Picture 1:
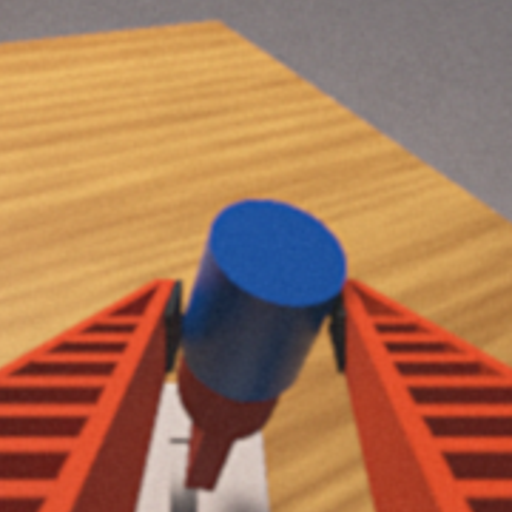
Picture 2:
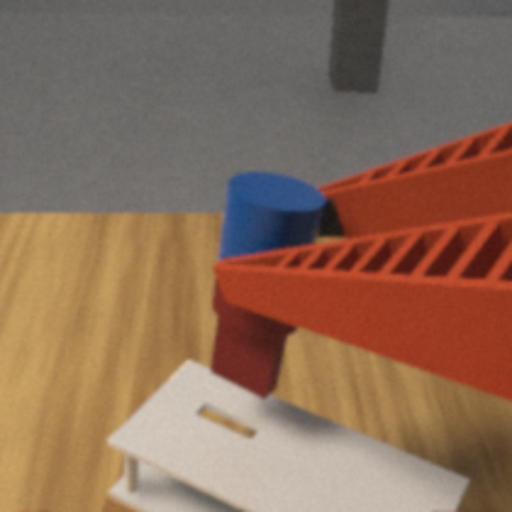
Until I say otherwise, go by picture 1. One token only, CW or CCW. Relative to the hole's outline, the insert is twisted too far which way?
CW
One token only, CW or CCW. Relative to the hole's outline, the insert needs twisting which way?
CCW
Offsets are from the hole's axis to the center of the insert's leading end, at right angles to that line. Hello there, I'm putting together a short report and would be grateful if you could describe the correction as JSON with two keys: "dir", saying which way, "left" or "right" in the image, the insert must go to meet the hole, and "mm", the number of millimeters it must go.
{"dir": "left", "mm": 2.8}
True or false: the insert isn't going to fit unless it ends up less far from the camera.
False
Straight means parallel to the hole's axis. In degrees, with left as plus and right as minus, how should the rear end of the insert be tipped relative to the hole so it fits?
+6°
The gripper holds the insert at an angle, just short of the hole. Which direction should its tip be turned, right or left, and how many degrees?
Right, 6 degrees
